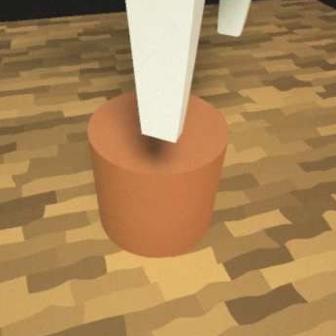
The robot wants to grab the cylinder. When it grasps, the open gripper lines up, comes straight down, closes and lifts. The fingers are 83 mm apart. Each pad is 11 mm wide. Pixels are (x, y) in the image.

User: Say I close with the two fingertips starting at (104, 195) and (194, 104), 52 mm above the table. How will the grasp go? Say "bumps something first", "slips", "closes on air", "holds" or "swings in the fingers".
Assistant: holds
